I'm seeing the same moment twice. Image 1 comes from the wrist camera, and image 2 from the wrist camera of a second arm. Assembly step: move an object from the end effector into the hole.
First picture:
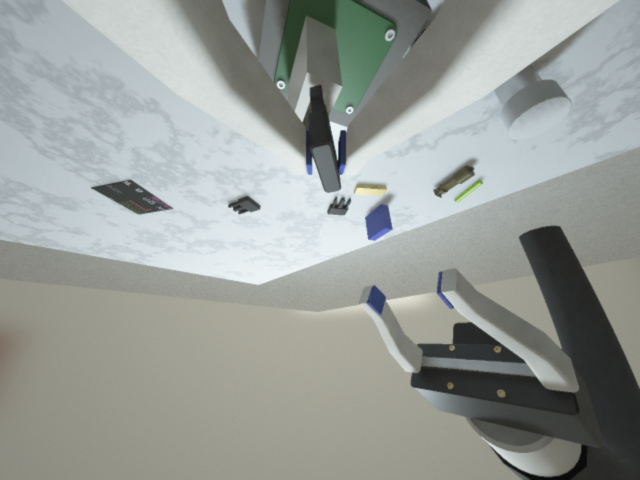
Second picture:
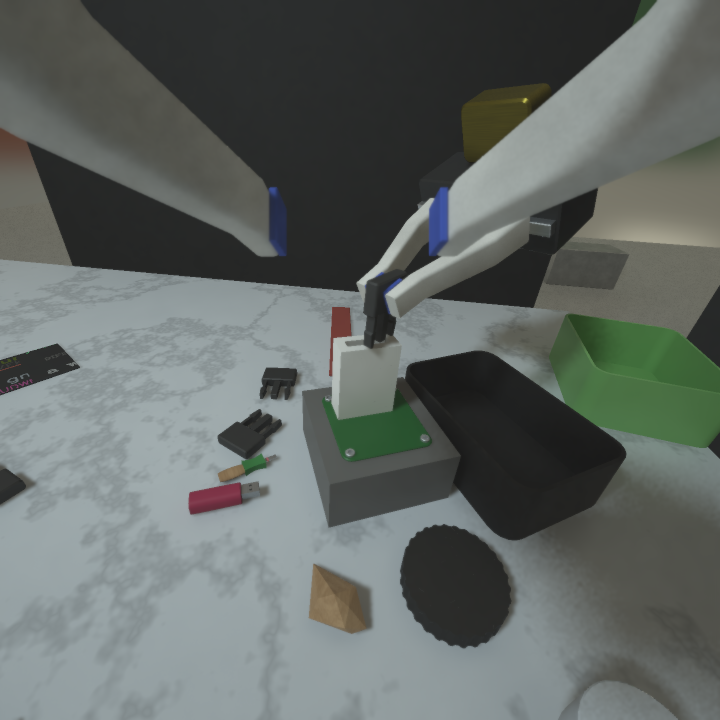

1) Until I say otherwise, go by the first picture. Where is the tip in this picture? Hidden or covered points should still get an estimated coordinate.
(320, 110)
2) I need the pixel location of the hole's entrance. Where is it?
(311, 116)
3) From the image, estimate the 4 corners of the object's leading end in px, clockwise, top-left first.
(309, 87), (321, 84), (330, 128), (320, 131)
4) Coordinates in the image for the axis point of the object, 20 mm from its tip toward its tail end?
(323, 135)
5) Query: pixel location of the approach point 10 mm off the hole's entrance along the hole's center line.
(311, 128)
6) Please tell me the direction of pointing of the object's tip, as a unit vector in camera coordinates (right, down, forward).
[-0.07, -0.90, 0.43]
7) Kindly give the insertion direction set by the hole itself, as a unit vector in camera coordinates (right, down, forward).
[-0.03, -0.91, 0.42]
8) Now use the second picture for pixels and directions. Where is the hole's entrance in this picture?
(367, 341)
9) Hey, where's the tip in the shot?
(378, 339)
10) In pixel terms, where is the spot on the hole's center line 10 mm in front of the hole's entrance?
(368, 328)
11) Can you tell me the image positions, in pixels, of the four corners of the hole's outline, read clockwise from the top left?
(344, 341), (386, 337), (390, 342), (347, 346)
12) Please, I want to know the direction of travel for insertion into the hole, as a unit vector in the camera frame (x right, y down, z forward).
[-0.05, 0.85, 0.52]
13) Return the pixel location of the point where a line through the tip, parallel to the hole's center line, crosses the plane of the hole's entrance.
(378, 343)
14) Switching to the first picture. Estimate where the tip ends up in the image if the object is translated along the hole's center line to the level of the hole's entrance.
(320, 107)
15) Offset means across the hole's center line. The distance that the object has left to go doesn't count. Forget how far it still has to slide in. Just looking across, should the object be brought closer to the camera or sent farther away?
farther away
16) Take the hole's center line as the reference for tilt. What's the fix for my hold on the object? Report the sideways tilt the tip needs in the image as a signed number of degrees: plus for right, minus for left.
2.3°
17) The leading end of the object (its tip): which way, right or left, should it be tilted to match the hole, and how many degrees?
Right, 2.3°
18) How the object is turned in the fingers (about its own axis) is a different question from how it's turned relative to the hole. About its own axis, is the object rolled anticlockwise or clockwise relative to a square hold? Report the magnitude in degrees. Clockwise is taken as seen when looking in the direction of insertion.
12.7 degrees anticlockwise
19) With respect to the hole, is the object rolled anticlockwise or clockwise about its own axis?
Anticlockwise
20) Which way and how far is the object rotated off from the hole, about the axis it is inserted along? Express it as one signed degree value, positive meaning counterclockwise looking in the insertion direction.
+34.1°
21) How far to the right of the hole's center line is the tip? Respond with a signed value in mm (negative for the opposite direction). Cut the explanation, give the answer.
5.6
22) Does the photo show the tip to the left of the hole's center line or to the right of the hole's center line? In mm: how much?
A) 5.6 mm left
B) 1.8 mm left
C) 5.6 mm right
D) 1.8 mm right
C
